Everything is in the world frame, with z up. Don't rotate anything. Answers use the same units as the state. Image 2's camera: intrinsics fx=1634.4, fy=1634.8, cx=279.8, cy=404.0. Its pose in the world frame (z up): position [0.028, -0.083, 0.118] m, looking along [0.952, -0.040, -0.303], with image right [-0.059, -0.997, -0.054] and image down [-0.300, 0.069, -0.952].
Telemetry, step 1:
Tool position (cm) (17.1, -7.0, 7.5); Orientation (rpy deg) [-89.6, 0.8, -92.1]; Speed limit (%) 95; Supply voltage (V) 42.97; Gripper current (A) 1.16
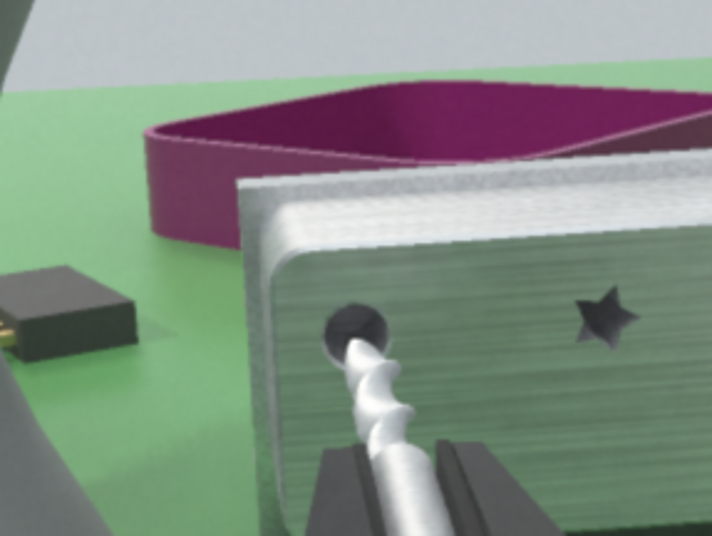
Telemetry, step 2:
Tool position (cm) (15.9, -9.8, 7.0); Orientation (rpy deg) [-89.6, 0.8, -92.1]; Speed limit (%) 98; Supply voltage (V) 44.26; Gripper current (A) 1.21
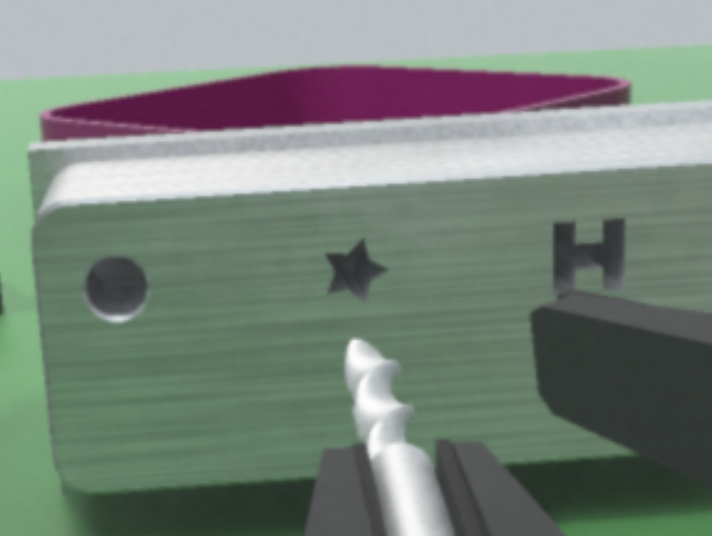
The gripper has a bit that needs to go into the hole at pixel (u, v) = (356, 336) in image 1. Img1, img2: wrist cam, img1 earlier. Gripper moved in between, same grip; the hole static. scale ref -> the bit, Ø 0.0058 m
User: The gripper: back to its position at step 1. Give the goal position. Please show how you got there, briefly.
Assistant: Now at (15.9, -9.8, 7.0)
Move by (1.2, 2.8, 0.5)
x: 15.9 + 1.2 = 17.1
y: -9.8 + 2.8 = -7.0
z: 7.0 + 0.5 = 7.5
=> (17.1, -7.0, 7.5)

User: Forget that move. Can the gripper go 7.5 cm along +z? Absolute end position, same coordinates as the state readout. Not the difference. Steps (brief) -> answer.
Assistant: Now at (15.9, -9.8, 7.0)
Move by (0.0, 0.0, 7.5)
x: 15.9 + 0.0 = 15.9
y: -9.8 + 0.0 = -9.8
z: 7.0 + 7.5 = 14.5
=> (15.9, -9.8, 14.5)
